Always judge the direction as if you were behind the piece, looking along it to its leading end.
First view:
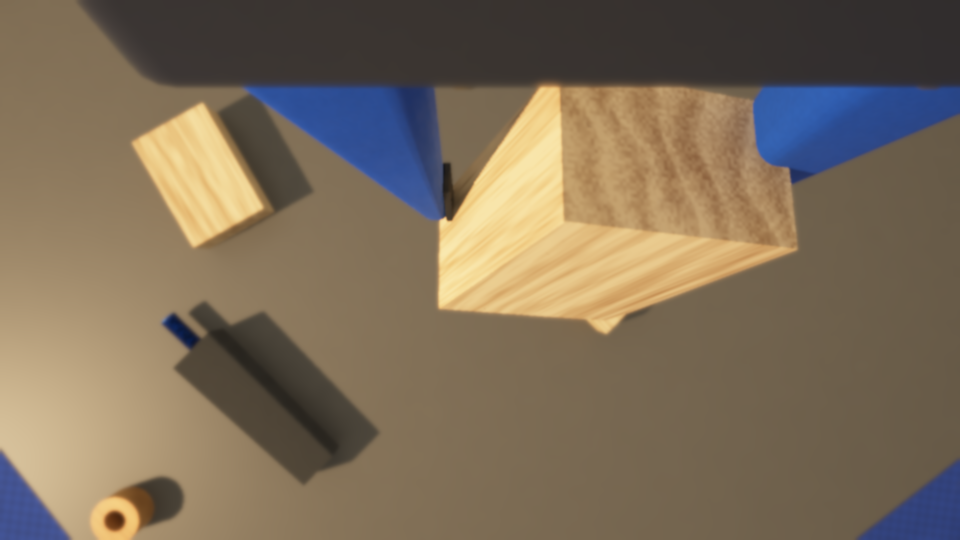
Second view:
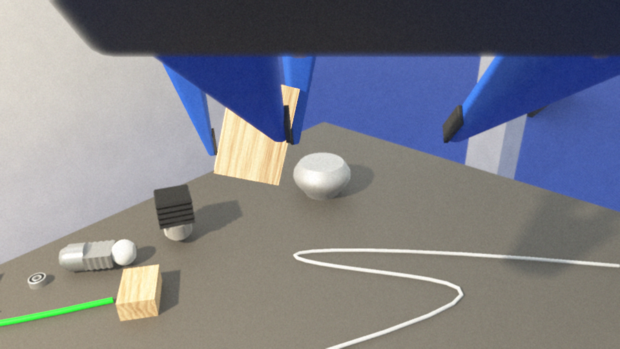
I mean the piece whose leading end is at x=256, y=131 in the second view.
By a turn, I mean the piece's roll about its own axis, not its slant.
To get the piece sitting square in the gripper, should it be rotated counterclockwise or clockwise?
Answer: Clockwise
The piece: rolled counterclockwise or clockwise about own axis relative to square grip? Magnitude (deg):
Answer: Counterclockwise, 19 deg
